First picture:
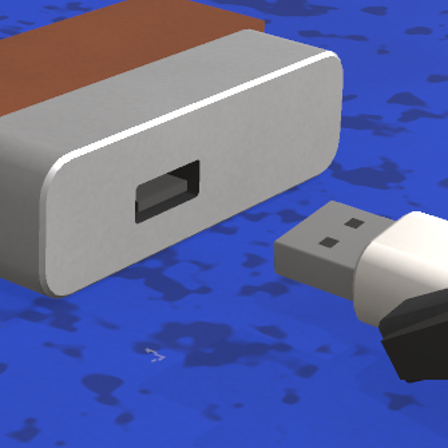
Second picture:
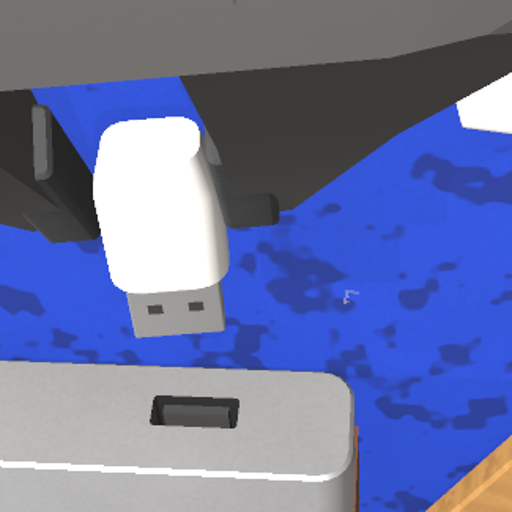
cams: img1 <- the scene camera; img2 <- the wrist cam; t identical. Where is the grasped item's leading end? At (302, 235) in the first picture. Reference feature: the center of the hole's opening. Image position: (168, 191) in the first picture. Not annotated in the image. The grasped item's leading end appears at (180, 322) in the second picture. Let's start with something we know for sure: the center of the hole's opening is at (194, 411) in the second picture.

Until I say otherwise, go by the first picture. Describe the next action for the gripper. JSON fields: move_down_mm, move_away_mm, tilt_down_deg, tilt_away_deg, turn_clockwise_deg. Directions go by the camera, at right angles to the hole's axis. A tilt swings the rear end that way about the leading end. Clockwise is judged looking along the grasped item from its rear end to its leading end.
{"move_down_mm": 0.1, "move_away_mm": 0.2, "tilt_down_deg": 0, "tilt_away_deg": 0, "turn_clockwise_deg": 8}
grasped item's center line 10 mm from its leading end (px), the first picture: (372, 259)
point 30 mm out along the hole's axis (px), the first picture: (366, 258)
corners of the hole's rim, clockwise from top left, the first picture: (135, 186), (200, 158), (199, 195), (134, 225)
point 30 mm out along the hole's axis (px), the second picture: (172, 276)
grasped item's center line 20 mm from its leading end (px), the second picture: (162, 219)
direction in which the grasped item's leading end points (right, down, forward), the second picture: [0.09, 0.73, 0.68]
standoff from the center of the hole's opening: 20.9 mm
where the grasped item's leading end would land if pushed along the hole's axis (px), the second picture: (195, 412)
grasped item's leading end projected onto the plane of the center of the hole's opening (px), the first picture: (167, 190)
